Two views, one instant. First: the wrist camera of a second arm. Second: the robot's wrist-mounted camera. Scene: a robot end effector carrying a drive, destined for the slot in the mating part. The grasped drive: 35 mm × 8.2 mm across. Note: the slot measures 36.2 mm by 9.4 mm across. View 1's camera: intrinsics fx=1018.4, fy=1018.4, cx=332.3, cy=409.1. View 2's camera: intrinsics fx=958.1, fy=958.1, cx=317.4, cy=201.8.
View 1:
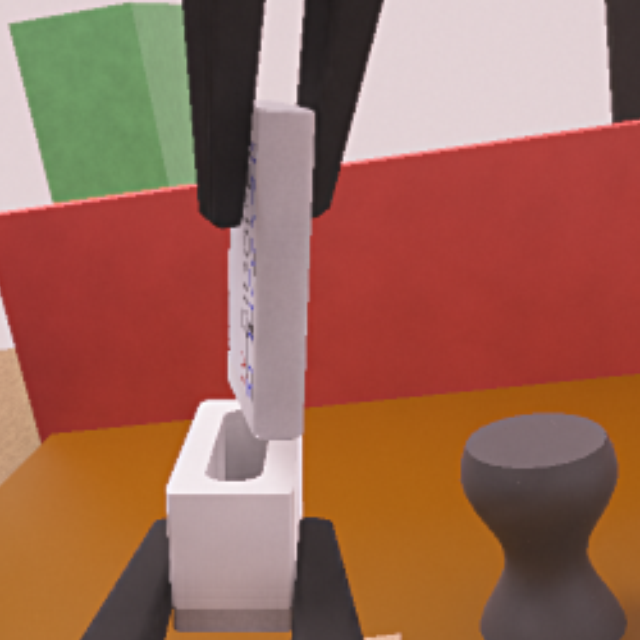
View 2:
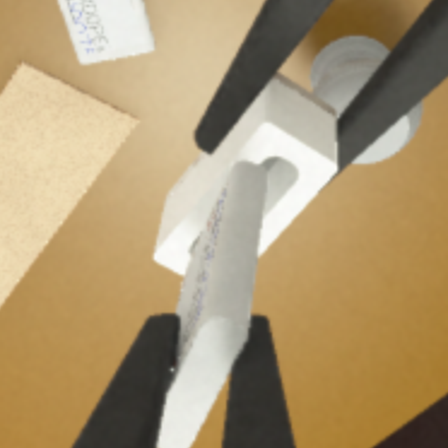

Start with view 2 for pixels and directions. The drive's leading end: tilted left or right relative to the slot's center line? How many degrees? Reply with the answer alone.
right, 2°
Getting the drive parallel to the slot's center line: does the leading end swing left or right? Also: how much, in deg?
left, 2°
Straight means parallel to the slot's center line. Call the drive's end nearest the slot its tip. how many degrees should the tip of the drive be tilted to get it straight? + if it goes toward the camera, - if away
+2°
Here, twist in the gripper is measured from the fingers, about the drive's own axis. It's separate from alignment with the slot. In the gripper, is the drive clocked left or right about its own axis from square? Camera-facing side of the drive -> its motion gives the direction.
right
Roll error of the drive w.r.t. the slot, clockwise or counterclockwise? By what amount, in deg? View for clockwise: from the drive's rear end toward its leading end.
counterclockwise, 13°
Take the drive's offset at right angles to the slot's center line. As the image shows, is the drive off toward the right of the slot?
No
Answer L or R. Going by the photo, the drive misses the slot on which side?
L
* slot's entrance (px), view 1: [241, 441]
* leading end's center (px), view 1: [262, 405]
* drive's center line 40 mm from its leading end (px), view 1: [268, 167]
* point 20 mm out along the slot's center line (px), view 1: [238, 330]
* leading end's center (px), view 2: [225, 224]
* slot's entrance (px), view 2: [242, 214]
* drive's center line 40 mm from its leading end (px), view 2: [201, 351]
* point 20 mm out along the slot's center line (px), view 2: [236, 272]
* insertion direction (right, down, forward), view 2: [0.00, -0.59, 0.81]
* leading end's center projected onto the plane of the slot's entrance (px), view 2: [228, 205]
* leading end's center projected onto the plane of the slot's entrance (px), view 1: [263, 442]
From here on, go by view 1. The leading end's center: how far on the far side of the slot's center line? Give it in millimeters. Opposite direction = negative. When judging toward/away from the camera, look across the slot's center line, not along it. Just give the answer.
-0.4
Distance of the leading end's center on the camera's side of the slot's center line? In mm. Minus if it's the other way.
0.4
